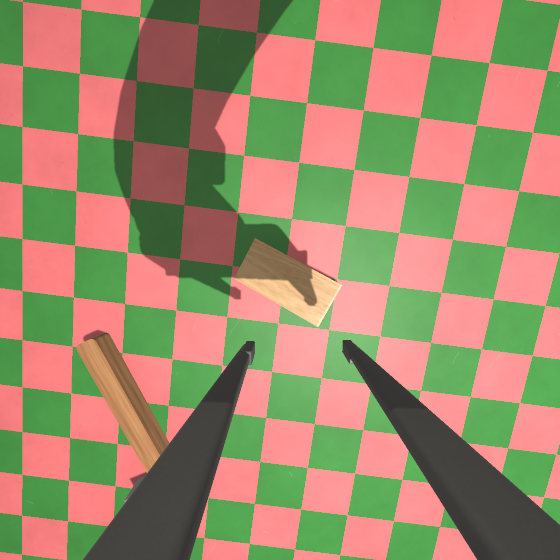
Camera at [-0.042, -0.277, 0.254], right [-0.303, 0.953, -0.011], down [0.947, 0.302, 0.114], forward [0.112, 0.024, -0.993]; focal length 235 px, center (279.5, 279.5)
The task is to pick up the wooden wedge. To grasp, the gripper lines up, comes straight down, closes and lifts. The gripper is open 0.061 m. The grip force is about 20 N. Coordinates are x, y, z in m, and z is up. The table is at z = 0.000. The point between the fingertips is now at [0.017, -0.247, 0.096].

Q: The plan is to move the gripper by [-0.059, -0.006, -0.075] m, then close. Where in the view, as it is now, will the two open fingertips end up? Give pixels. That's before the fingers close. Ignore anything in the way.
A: [275, 260] and [337, 259]

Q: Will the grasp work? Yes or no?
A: No

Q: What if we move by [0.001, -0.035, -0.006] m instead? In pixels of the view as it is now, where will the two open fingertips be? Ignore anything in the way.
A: [208, 331] and [293, 330]

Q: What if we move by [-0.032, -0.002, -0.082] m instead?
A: [270, 287] and [330, 286]

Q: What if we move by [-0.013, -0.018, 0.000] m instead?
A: [235, 321] and [323, 320]
